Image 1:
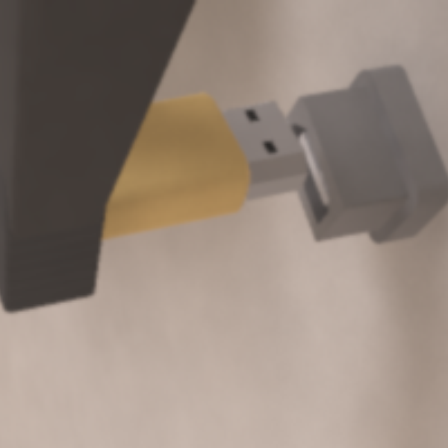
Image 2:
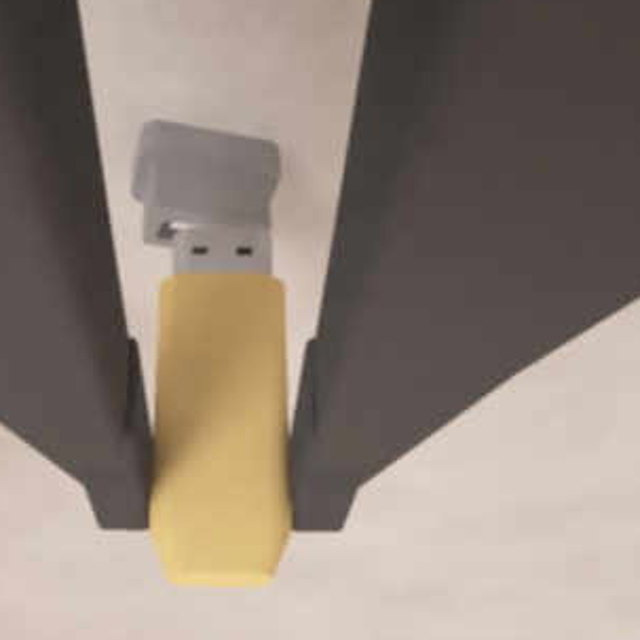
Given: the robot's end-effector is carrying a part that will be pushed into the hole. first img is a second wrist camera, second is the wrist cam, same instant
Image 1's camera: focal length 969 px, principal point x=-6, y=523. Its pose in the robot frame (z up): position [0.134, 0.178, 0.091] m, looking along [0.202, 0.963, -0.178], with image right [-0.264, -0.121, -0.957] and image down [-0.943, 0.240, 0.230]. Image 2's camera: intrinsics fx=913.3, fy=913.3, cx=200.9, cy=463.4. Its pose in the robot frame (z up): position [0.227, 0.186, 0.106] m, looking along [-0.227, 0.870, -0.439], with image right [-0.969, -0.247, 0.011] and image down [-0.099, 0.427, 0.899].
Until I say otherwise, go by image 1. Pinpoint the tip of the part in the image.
x=286, y=139
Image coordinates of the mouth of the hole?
x=308, y=170
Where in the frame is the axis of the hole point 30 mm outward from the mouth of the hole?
x=112, y=206
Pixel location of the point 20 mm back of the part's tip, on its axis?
x=143, y=167
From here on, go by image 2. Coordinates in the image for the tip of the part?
x=222, y=235
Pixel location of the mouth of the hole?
x=206, y=234
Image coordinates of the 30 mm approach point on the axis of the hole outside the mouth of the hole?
x=209, y=403
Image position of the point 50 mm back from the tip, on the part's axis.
x=220, y=575
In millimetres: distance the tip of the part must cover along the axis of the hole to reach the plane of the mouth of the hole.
7.5 mm
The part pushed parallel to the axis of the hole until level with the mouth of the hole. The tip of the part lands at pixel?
x=221, y=194
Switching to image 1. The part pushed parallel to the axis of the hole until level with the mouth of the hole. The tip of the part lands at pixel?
x=337, y=130
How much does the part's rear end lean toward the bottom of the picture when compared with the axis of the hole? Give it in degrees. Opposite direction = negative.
1
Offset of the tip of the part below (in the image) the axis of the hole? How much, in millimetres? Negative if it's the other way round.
-4.5
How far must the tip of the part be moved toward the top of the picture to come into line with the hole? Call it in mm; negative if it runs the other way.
-4.5
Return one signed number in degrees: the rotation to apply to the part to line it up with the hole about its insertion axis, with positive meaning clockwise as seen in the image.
15
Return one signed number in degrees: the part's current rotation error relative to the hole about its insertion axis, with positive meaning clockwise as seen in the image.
-15
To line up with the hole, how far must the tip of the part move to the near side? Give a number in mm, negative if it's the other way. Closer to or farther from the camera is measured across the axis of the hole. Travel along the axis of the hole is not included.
-7.7
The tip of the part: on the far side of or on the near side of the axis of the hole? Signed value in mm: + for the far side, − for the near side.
-7.7
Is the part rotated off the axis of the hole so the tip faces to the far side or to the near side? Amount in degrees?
Near side, 3 degrees
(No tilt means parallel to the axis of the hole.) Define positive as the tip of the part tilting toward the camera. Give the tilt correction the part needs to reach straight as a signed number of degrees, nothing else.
-3
